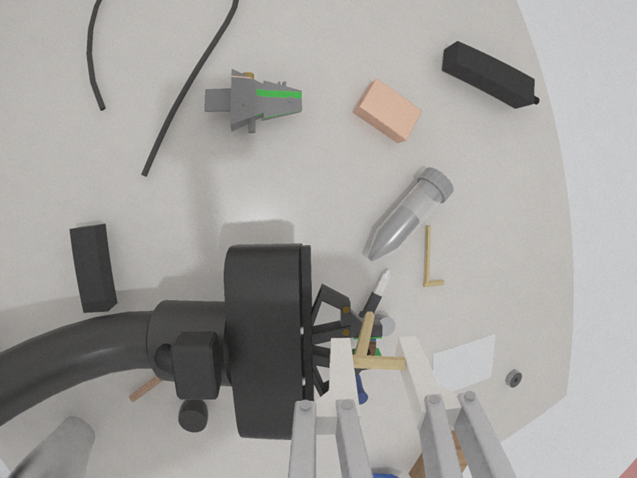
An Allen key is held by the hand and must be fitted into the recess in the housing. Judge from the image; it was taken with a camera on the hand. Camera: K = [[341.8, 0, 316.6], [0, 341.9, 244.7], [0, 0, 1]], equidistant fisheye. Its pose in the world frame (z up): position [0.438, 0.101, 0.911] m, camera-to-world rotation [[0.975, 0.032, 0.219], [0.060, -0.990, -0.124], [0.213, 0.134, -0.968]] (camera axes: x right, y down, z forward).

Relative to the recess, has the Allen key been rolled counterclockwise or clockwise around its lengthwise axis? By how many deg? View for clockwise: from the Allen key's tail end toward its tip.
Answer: 6° counterclockwise
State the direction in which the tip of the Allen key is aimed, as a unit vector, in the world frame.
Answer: [0.43, 0.05, -0.90]
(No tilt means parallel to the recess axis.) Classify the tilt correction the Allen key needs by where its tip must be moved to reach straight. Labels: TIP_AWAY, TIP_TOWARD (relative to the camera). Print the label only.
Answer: TIP_AWAY
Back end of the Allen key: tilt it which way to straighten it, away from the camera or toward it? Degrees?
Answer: Toward the camera, 7°
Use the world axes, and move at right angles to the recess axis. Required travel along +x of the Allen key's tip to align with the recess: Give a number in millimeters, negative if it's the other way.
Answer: -0.5
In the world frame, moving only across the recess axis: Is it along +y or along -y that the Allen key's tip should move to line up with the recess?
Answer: -y
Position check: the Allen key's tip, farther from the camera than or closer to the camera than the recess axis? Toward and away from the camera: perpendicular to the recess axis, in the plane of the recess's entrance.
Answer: Closer
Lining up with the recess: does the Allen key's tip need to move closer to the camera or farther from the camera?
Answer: Farther
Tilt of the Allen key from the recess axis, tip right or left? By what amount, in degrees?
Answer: 2° right
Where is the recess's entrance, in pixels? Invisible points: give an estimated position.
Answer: (366, 352)
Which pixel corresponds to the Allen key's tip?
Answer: (369, 315)
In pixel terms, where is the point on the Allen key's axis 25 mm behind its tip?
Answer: (365, 331)
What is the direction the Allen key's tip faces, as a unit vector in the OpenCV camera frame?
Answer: [0.23, -0.16, 0.96]
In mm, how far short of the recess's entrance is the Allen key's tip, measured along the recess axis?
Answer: 0.4 mm
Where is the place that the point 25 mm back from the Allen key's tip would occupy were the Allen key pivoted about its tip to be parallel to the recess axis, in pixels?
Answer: (368, 326)
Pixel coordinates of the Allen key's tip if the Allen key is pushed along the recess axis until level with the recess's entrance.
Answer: (369, 315)
